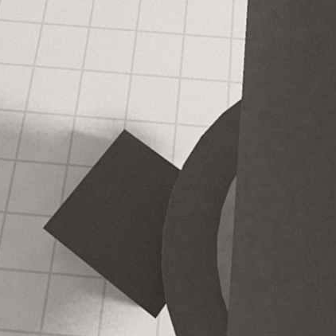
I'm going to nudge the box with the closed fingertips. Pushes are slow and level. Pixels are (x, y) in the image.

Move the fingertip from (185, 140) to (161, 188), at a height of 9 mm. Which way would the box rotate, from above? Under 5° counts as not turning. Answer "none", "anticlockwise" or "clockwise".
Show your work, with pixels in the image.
In the image, it goes mostly down.
The center of mass is at (141, 220).
The push's line passes through the center of mass.
Pushing down, through the center of mass, slides it with almost no turn.
Answer: none
